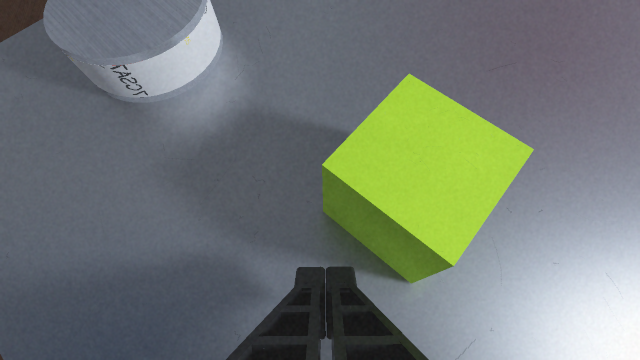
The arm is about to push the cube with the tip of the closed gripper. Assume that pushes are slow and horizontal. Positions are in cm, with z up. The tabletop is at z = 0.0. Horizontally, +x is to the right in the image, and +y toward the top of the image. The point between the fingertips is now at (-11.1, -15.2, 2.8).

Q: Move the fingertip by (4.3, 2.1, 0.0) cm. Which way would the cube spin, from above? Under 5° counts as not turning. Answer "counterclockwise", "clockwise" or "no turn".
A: counterclockwise

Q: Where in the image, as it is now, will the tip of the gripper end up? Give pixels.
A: (434, 234)

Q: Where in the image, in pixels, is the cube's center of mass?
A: (410, 185)

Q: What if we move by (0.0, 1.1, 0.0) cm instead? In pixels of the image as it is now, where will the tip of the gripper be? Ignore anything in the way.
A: (325, 259)
